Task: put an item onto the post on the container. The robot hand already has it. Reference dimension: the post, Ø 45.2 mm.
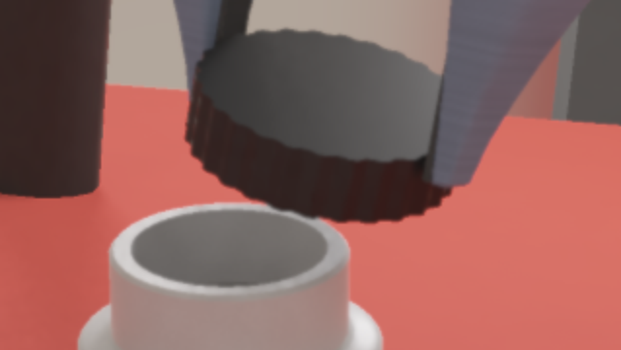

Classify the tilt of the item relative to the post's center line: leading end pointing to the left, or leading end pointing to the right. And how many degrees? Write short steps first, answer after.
Leading end at (320, 153)
10 mm back along its center line: (330, 105)
If it were straight, that would be at (320, 102)
The difference has a component of 9.9 px to the right
At about 5.47 px/mm, that's 9.9 / 5.47 = 1.8 mm
Its back end leans asin(1.8 / 10) = 10° that way, so its leading end points to the left
So: Left, 10 degrees
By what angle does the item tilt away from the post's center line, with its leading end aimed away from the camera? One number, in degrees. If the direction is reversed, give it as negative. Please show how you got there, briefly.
If it were straight, the item would be seen about 69° from end-on
It's seen about 63° from end-on
Its back end leans 69 - 63 = 6° nearer to the camera, so its leading end points further from the camera
So: 6
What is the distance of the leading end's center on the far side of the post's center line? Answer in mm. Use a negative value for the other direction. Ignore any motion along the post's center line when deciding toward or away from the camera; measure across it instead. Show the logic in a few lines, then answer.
Leading end at (320, 153), post at (229, 246)
Gap along the axis ≈ 16.8 mm
Pushed straight on, it lands at (319, 236)
Its miss has a component of 9.9 px further from the camera
Scale that way ≈ 2.09 px/mm
Offset = 9.9 / 2.09 = 4.7 mm
So: 4.7
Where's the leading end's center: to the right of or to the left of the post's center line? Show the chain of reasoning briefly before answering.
Leading end at (320, 153), post at (229, 246)
Gap along the axis ≈ 16.8 mm
Pushed straight on, it lands at (319, 236)
Its miss has a component of 90.5 px to the right
Scale that way ≈ 5.33 px/mm
Offset = 90.5 / 5.33 = 17.0 mm
So: Right
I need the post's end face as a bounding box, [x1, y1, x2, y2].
[113, 203, 344, 294]
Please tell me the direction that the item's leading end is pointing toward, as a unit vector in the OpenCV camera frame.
[-0.16, 0.83, 0.53]
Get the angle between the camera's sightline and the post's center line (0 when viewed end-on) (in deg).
67 degrees
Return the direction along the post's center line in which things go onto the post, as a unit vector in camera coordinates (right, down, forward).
[0.01, 0.90, 0.43]
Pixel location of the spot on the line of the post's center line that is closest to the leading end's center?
(228, 162)
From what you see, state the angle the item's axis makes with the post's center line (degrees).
13 degrees
